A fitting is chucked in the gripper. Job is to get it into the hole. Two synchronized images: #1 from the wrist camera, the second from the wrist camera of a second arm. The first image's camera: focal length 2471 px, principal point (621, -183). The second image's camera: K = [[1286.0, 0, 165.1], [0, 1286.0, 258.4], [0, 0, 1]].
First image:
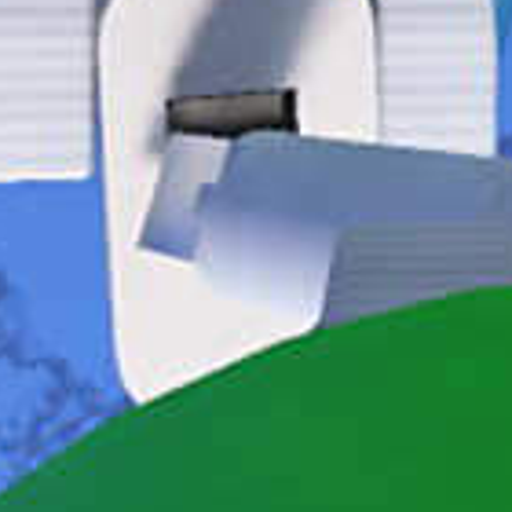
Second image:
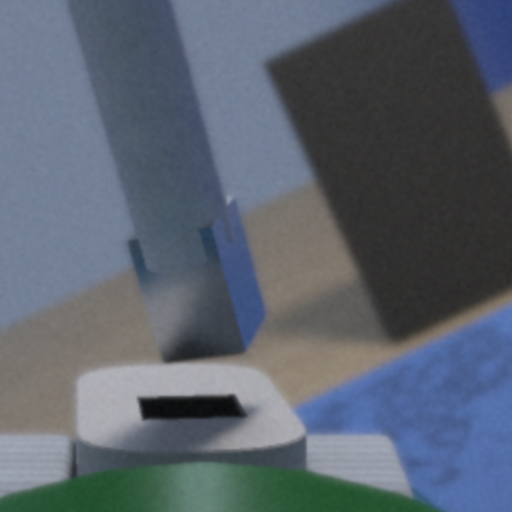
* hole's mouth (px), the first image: (234, 157)
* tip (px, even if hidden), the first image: (205, 205)
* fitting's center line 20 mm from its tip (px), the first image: (309, 226)
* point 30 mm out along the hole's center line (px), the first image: (276, 287)
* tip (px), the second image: (216, 340)
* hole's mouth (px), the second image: (190, 406)
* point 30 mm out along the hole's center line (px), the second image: (187, 82)
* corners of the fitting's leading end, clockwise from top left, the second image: (189, 327), (265, 317), (245, 354), (165, 363)
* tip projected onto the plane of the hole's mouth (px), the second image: (216, 402)
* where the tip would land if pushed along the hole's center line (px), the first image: (199, 182)
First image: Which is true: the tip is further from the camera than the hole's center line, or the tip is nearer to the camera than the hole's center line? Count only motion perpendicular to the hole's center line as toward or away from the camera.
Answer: further
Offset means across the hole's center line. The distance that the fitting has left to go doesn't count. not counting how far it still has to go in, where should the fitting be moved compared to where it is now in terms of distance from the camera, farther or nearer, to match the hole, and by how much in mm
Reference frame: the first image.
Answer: nearer, 1 mm
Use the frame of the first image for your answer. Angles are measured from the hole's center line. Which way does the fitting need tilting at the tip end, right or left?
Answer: Right
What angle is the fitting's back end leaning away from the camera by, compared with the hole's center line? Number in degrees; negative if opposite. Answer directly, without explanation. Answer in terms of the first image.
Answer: -7.3
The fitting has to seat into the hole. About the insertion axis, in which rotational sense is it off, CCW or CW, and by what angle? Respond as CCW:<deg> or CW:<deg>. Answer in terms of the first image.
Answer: CW:23.7
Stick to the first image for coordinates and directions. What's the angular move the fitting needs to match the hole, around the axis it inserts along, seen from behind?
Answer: 23.7 degrees counterclockwise
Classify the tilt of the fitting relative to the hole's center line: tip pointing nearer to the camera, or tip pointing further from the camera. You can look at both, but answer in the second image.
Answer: further
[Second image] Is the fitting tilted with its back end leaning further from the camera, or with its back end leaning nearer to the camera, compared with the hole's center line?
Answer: nearer
